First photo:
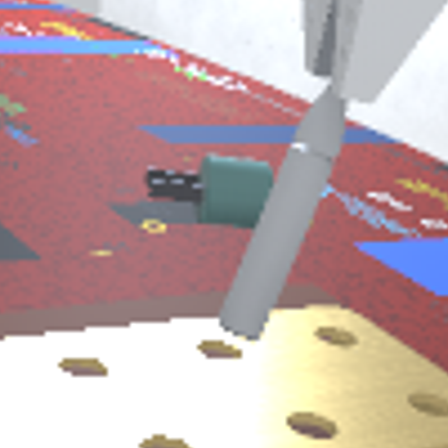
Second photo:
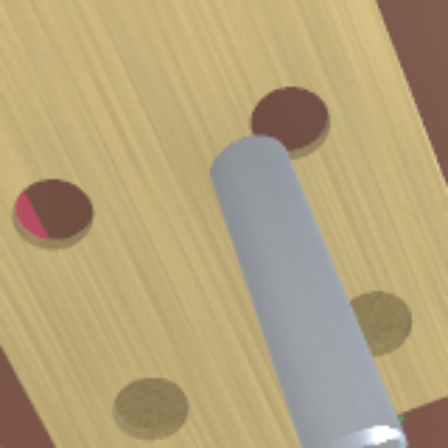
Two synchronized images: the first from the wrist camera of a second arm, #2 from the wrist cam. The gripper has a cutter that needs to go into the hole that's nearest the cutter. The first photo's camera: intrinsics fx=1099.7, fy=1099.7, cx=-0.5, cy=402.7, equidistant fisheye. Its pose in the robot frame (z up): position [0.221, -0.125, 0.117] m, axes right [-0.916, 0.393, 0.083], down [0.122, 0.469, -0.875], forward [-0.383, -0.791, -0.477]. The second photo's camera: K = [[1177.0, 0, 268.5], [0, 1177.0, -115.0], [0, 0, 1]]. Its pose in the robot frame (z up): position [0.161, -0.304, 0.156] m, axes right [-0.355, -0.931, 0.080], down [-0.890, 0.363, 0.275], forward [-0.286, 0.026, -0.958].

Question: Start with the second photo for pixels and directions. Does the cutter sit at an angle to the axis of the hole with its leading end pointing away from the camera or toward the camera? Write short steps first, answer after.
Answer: Leading end at (246, 159)
30 mm back along its center line: (327, 374)
If it were straight, that would be at (266, 314)
The difference has a component of 83.3 px away from the camera
At about 8.6 px/mm, that's 83.3 / 8.6 = 9.7 mm
Its rear end leans asin(9.7 / 30) = 19° that way, so its leading end points toward the camera
Answer: toward

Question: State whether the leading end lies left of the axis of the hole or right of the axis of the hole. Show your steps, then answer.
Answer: Leading end at (246, 159), hole at (290, 123)
Gap along the axis ≈ 6.6 mm
Pushed straight in, it lands at (243, 133)
Its miss has a component of 47.5 px left
Scale that way ≈ 7.92 px/mm
Offset = 47.5 / 7.92 = 6.0 mm
Answer: left

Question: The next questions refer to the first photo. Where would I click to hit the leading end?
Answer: (236, 334)

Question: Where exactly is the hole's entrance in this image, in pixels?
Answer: (219, 350)

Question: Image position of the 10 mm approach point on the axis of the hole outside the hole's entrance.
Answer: (227, 307)

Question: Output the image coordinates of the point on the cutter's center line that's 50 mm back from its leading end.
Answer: (331, 107)

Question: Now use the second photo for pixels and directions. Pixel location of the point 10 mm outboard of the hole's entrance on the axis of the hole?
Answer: (298, 163)

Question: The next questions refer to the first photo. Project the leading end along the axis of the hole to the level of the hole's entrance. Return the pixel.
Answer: (230, 363)

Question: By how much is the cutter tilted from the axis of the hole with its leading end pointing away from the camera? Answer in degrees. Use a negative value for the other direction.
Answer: -17

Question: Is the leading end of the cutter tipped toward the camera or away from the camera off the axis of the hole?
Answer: toward
